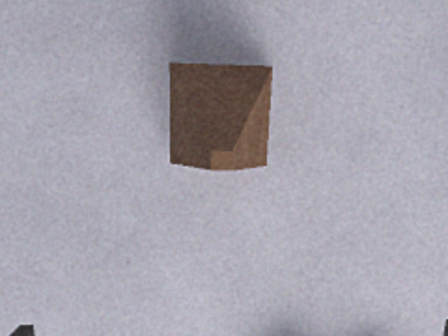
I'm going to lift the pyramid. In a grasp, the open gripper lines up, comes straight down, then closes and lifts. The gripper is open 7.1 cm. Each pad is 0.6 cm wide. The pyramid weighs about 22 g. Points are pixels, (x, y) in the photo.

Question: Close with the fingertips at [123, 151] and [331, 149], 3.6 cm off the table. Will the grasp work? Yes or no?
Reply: Yes
